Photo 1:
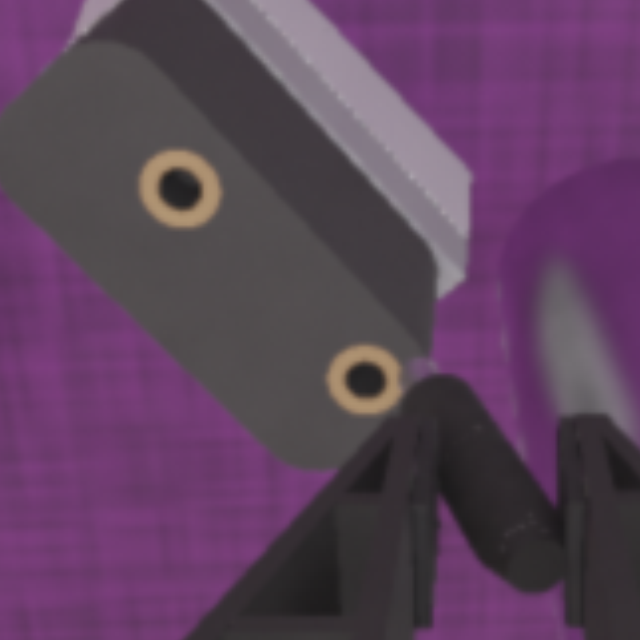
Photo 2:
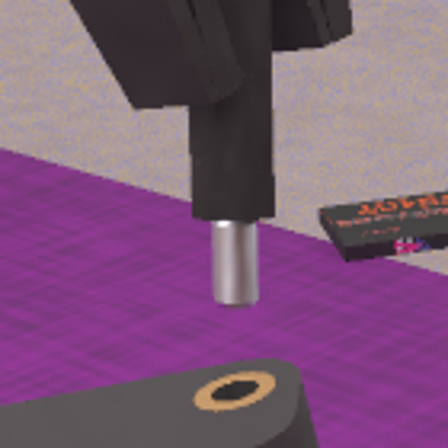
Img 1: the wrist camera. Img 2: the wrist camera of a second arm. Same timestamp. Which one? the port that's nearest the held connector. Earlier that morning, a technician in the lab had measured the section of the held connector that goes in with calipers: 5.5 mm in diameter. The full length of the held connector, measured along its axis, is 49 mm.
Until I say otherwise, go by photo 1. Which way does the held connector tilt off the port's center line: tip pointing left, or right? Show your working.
Tip at (415,374)
30 mm back along its center line: (483,481)
If it were straight, that would be at (403,487)
The difference has a component of 78.2 px right
At about 8.87 px/mm, that's 78.2 / 8.87 = 8.8 mm
Its rear end leans asin(8.8 / 30) = 17° that way, so its tip points left
Answer: Left

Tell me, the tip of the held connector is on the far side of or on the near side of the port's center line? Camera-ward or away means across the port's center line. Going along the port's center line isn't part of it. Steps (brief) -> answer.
Photo 1: tip at (415,374), port at (365,380)
Photo 2: tip at (236,306), port at (234,391)
Let g be the gap along the axis, d the offset away from photo 1's camera, and s the offset to the right in photo 1
s ≈ 6.5 mm
In photo 1 it looks -1.9 mm out along the axis: 0.43 g + 0.9 d - 0.03 s = -1.9
In photo 2 it looks 9.9 mm out along the axis: 0.92 g - 0.34 d + 0.19 s = 9.9
Solving: g = 7.4 mm, d = -5.4 mm
Answer: Near side

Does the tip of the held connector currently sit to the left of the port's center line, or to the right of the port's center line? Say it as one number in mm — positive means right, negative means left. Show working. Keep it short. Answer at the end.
Tip at (415,374), port at (365,380)
Gap along the axis ≈ 7.4 mm
Pushed straight in, it lands at (418,351)
Its miss has a component of 47.9 px right
Scale that way ≈ 7.42 px/mm
Offset = 47.9 / 7.42 = 6.5 mm
Answer: +6.5

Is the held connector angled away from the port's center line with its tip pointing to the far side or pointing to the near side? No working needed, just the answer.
Far side
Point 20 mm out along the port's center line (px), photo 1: (353,448)
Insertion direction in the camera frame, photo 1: [0.01, -0.46, 0.89]
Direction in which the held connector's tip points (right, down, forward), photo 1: [-0.28, -0.44, 0.85]
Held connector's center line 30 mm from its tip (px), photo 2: (228,54)
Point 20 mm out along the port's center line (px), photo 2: (192,237)
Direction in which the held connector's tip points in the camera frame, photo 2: [0.00, 0.96, 0.28]
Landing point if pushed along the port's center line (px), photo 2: (251,361)
